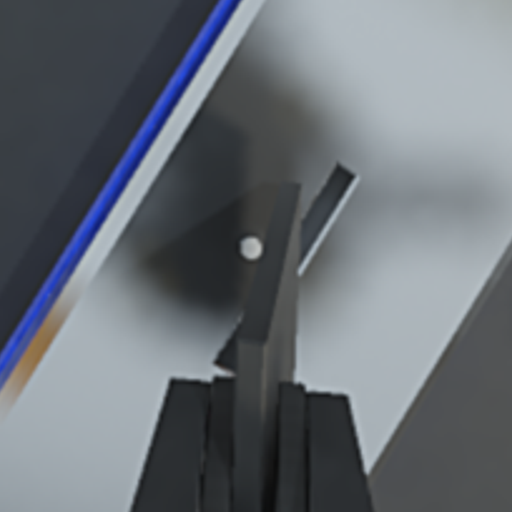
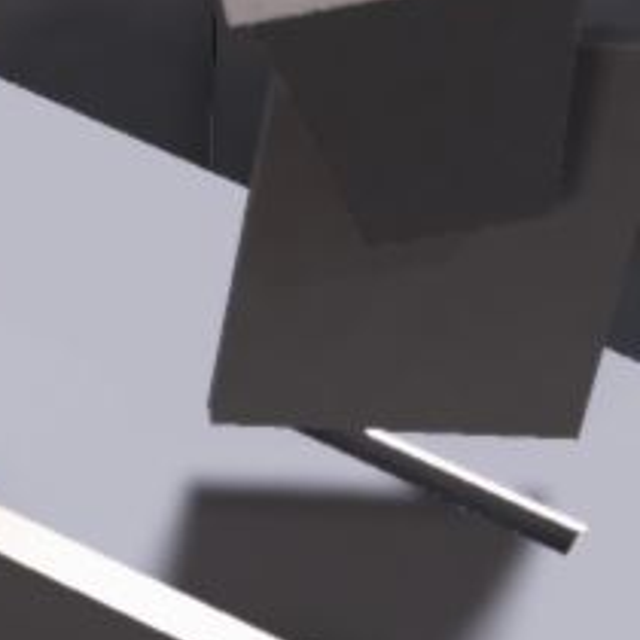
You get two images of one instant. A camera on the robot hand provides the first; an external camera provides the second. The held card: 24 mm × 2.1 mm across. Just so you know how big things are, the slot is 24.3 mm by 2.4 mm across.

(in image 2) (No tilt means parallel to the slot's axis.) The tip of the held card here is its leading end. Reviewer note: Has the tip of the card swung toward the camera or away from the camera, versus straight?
The tip has swung 7° toward the camera.

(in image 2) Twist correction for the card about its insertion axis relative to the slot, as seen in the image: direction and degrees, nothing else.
clockwise 30°

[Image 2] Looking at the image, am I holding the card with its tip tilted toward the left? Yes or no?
No

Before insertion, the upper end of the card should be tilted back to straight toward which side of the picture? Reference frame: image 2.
Right

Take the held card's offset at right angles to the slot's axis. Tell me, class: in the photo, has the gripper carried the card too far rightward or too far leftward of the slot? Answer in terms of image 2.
It has carried it too far leftward.

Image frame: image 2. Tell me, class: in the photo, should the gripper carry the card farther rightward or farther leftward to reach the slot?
It should carry it farther rightward.

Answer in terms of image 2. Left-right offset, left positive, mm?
1.4 mm
